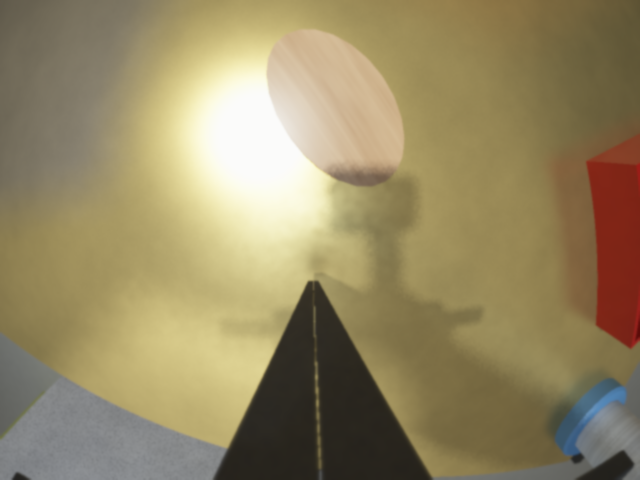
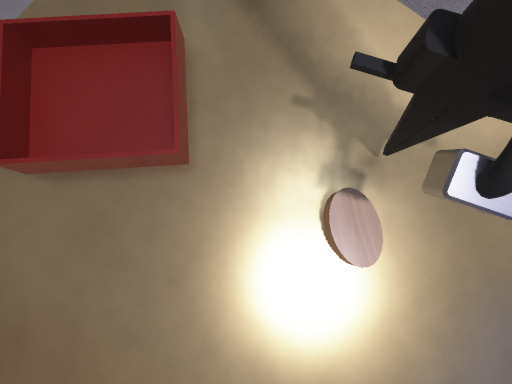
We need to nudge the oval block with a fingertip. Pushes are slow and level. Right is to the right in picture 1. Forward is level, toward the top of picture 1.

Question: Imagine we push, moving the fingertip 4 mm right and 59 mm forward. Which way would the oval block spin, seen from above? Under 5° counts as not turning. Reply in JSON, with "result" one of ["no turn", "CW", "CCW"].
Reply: {"result": "no turn"}
